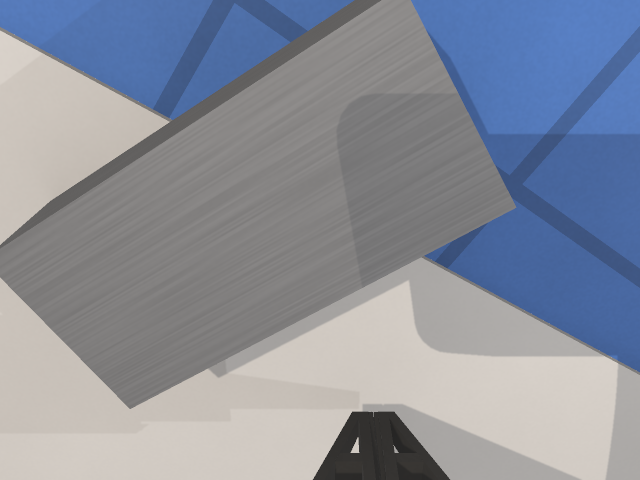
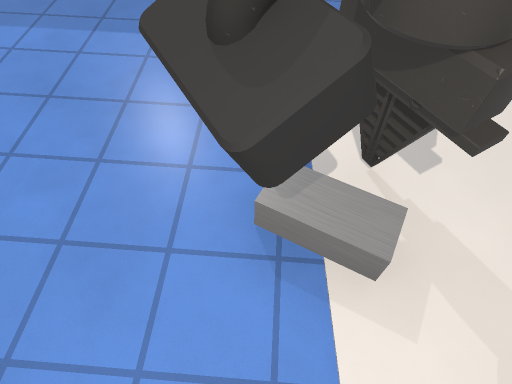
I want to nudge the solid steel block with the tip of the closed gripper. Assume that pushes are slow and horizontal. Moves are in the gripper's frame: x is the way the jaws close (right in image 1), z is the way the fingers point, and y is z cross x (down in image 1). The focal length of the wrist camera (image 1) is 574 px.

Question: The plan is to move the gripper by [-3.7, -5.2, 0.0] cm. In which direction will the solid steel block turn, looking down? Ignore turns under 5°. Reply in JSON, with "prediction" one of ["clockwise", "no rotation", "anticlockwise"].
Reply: {"prediction": "clockwise"}
